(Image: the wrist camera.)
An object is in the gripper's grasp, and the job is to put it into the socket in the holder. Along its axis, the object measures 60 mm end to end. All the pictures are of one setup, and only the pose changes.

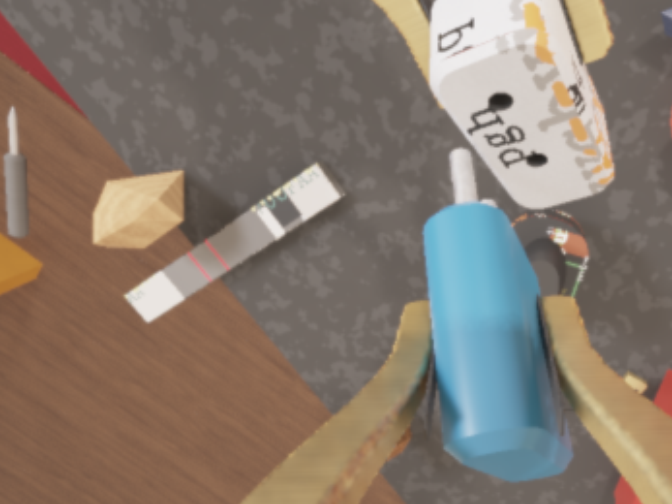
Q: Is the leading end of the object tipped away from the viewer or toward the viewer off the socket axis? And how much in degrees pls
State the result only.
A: away, 1°

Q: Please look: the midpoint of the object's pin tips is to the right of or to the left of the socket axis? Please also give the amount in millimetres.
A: left, 10.1 mm

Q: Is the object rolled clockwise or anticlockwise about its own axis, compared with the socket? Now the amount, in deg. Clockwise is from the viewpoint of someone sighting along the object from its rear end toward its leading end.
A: clockwise, 9°

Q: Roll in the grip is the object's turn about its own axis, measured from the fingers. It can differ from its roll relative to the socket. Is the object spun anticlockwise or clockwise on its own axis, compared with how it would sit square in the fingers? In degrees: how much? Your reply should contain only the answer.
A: anticlockwise, 16°

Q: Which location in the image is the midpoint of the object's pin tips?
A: (474, 180)

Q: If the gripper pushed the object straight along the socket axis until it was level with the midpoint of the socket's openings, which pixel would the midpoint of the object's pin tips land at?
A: (473, 177)

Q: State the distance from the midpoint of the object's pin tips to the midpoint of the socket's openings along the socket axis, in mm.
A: 0.8 mm

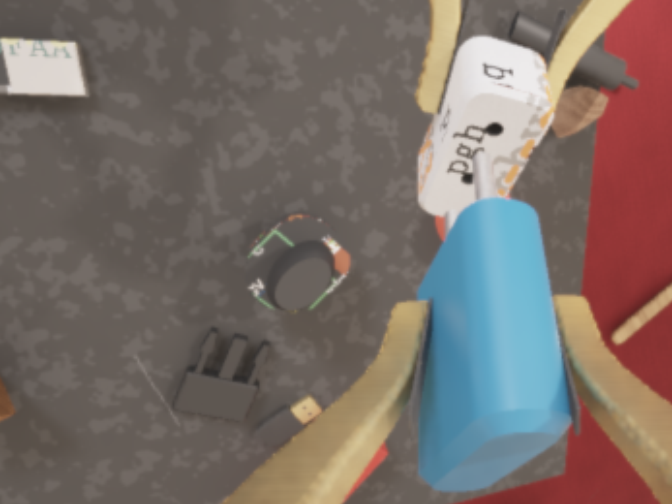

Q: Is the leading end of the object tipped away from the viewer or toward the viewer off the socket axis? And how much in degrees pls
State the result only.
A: away, 1°

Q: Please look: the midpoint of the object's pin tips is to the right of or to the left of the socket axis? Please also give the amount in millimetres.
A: left, 4.1 mm

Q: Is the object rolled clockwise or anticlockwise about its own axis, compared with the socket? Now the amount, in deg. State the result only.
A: clockwise, 1°

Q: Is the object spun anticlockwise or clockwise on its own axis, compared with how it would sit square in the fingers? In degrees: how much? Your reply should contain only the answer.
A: clockwise, 23°

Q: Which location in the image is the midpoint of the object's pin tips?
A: (466, 187)

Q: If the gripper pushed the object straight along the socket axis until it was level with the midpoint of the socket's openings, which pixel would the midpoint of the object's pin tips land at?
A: (462, 121)

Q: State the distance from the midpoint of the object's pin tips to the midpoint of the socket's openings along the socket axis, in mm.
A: 21.7 mm

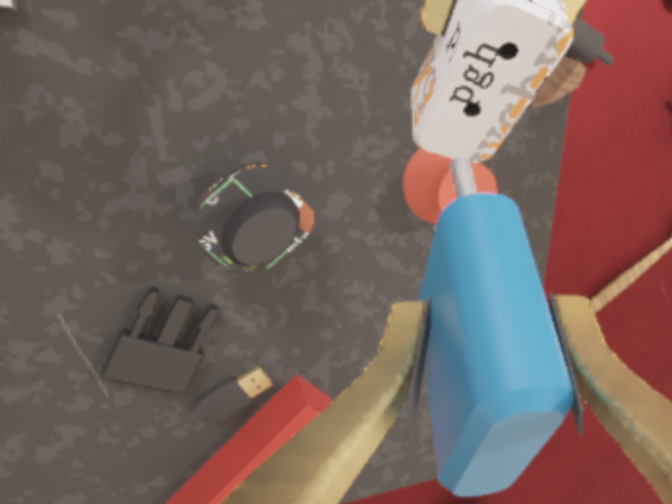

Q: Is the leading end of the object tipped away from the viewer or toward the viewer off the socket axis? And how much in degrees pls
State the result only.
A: away, 5°

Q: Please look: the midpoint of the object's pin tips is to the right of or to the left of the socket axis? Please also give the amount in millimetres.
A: left, 12.2 mm

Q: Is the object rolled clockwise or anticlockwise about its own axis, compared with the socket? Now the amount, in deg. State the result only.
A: anticlockwise, 12°

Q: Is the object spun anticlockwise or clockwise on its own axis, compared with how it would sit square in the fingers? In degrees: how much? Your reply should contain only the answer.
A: clockwise, 16°

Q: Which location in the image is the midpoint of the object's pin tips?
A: (450, 195)

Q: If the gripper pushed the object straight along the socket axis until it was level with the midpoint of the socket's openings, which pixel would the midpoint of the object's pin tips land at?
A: (443, 108)

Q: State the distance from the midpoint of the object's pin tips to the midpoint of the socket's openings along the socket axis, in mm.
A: 29.0 mm

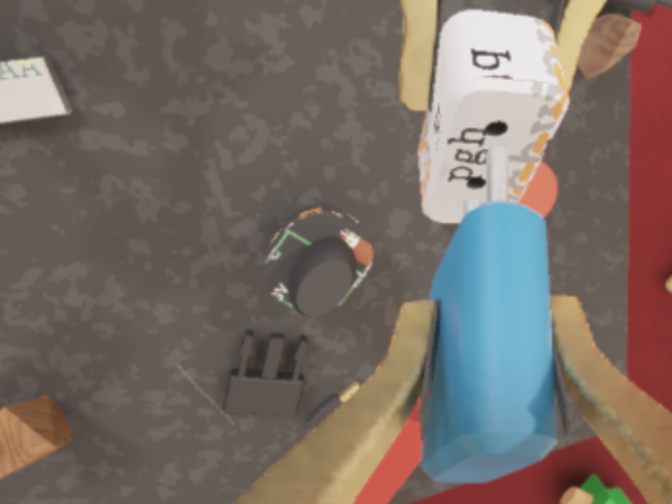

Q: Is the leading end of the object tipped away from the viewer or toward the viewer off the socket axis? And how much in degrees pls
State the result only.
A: away, 3°

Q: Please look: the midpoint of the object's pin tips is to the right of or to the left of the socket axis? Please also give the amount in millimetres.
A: left, 1.0 mm

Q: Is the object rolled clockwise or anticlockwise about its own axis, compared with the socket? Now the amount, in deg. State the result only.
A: clockwise, 4°

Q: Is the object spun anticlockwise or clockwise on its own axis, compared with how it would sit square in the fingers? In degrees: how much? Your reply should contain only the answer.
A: clockwise, 18°

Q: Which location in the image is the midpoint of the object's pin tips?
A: (484, 178)

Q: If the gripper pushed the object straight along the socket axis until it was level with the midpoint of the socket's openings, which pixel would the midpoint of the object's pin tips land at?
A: (482, 165)

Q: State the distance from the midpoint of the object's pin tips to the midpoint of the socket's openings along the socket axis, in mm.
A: 3.5 mm

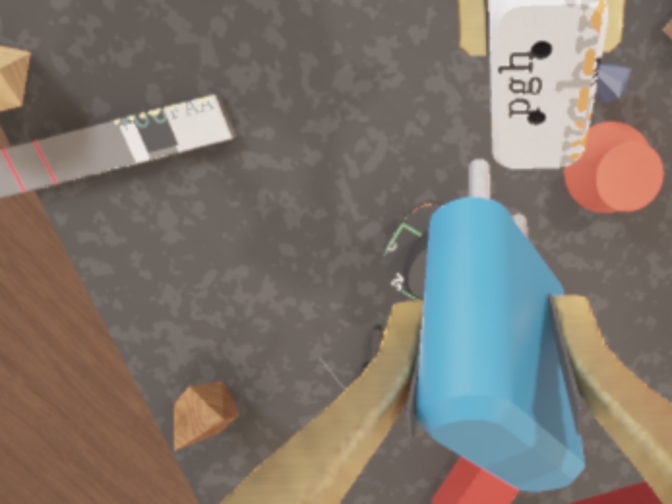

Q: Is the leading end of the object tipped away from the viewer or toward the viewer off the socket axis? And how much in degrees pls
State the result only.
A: away, 6°

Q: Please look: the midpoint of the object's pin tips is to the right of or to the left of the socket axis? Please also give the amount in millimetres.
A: left, 10.8 mm

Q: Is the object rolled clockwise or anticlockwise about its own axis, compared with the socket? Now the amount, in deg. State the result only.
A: anticlockwise, 27°

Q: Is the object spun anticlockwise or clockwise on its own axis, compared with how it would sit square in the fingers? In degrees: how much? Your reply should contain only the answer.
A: anticlockwise, 27°

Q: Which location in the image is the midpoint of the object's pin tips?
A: (499, 193)

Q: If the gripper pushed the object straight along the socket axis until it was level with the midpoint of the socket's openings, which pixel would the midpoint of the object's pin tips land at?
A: (496, 128)

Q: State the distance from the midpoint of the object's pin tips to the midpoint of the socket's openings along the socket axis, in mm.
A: 20.9 mm
